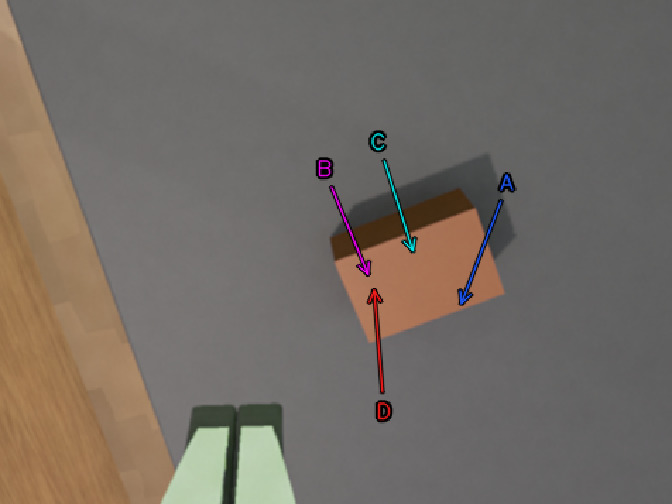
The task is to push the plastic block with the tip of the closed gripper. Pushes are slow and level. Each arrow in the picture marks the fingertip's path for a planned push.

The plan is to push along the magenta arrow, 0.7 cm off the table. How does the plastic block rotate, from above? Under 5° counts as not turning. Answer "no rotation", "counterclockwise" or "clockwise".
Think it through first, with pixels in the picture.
The push goes from (331, 187) to (368, 274).
In the picture, it goes mostly down.
The center of mass is at (414, 264). Projected to the push's height, it's at (412, 258).
The push's line passes left of the center of mass.
Pushing down, left of the center of mass, turns it counterclockwise.
Answer: counterclockwise
